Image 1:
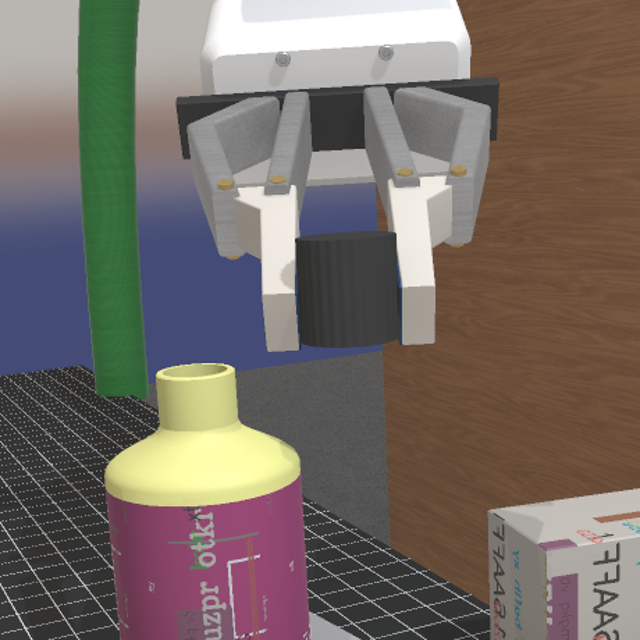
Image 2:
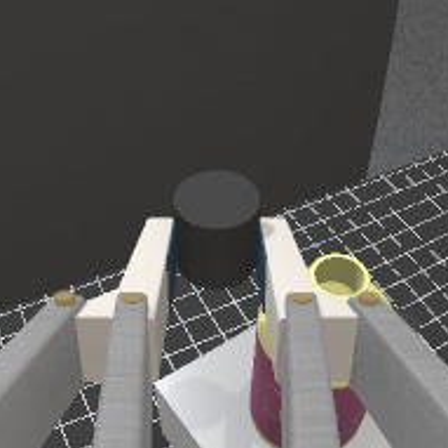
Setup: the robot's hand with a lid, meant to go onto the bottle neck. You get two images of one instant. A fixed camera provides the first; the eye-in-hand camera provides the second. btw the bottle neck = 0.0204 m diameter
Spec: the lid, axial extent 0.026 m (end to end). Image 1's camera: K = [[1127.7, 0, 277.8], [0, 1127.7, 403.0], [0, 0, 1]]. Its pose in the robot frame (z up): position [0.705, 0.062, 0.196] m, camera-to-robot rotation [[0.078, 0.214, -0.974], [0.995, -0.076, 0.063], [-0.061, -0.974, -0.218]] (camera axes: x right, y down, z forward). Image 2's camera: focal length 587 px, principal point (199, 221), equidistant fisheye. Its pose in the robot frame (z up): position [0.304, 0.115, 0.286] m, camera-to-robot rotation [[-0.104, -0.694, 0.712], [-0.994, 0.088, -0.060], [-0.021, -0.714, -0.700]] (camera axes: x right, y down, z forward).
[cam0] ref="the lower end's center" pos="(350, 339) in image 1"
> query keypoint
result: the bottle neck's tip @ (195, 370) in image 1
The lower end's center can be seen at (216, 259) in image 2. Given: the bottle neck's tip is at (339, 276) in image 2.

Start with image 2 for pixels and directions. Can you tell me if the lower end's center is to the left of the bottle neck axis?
Yes
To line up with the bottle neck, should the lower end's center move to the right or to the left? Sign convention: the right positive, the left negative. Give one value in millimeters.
+39.8
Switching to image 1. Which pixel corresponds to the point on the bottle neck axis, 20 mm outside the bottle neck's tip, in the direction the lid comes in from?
(189, 293)
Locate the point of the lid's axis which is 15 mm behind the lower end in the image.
(347, 279)
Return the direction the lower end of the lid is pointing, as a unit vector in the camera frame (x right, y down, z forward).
[0.06, 0.97, 0.22]
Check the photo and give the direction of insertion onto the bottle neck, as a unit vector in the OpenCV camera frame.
[0.06, 0.97, 0.22]
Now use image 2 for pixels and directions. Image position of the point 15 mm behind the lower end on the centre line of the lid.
(216, 225)
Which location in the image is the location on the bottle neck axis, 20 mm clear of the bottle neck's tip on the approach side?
(349, 232)
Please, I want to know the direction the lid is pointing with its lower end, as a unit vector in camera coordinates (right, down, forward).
[0.02, 0.71, 0.70]
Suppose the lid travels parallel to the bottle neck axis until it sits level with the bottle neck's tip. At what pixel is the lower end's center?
(216, 272)
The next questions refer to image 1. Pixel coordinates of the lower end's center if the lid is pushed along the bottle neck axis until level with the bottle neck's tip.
(351, 363)
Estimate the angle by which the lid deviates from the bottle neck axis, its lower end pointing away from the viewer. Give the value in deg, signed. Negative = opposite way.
0
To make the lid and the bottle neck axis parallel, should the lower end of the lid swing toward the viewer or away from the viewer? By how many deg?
0°
